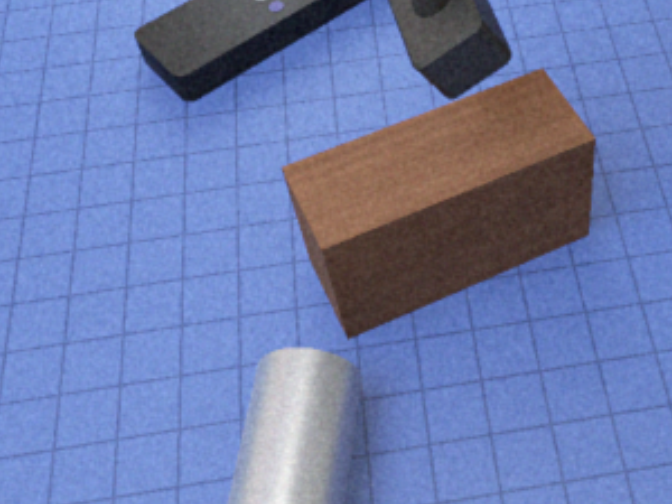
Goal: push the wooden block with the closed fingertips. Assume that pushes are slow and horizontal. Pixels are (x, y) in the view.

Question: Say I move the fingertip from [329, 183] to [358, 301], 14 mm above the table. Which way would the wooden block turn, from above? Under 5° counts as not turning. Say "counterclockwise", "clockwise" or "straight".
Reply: counterclockwise
